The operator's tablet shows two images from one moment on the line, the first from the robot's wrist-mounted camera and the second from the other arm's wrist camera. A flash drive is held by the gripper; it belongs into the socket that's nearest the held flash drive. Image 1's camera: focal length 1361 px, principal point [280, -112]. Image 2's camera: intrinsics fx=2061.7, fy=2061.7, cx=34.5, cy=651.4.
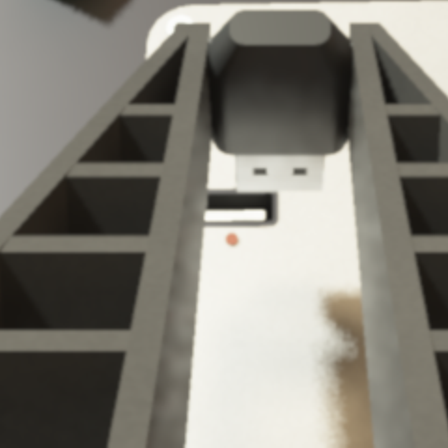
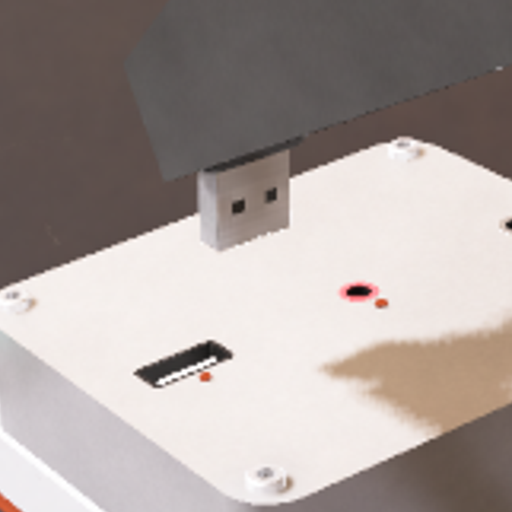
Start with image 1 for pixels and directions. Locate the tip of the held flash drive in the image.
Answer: [279, 177]
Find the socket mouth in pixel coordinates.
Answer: [232, 207]
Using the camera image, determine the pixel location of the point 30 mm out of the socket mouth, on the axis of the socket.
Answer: [219, 103]
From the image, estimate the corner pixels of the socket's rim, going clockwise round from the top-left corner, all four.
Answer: [192, 193], [273, 192], [273, 221], [191, 222]
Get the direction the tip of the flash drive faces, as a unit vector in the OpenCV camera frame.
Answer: [0.00, 0.65, 0.76]
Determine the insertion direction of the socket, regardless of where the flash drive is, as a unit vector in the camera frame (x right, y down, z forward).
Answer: [0.03, 0.65, 0.76]
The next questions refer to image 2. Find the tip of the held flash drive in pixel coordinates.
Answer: [245, 234]
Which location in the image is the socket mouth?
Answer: [184, 364]
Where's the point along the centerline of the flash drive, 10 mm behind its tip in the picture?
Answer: [244, 165]
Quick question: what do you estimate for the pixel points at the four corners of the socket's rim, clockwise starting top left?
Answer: [138, 372], [210, 343], [229, 355], [157, 385]
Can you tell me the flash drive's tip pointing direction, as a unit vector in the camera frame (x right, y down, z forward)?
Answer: [0.08, 0.80, 0.60]
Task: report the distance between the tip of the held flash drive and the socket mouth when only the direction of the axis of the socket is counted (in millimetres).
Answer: 19.5
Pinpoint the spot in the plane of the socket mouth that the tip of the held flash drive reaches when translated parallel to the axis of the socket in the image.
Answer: [251, 360]
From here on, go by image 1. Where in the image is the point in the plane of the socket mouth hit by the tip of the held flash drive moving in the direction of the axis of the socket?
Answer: [284, 241]
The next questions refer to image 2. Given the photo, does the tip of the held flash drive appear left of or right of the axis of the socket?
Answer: right
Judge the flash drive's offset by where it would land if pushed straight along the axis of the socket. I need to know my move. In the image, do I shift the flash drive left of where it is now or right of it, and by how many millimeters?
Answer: Left of it, 9.5 mm
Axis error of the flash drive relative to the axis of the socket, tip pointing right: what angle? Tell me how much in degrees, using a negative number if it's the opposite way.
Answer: -2
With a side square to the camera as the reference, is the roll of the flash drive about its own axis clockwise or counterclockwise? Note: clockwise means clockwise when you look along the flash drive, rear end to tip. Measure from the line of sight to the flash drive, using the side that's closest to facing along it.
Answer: counterclockwise
